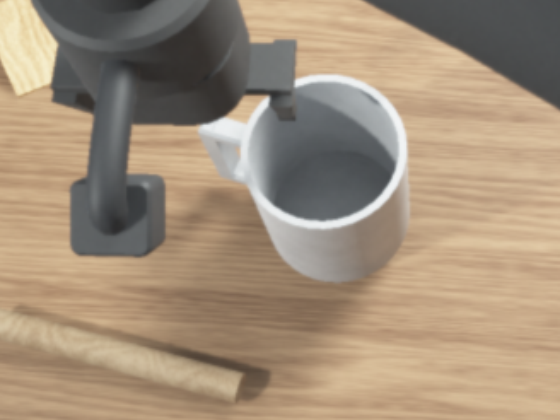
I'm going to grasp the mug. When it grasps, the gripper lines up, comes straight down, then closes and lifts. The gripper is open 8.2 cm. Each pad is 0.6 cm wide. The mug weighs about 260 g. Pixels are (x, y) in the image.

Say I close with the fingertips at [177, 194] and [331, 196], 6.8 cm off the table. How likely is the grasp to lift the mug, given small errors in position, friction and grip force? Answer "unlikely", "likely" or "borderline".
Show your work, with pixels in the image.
Way in: clear.
The fingers overlap it by 3.2 cm from their tips.
Width at the pads: 0.7 cm
Once gripped, the pads press on it head-on.
Weight: about 260 g
Center of mass: [322, 185], 3.6 cm horizontally from the middle of where it's gripped
The pads can hold that.
Answer: likely
